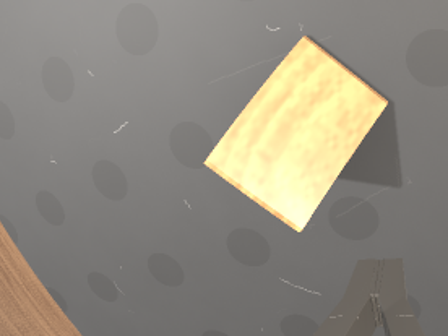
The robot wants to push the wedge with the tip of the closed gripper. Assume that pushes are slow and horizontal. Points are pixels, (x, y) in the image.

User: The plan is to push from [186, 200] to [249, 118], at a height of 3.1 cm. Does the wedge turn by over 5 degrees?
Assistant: Yes.

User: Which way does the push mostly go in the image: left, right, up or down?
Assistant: up
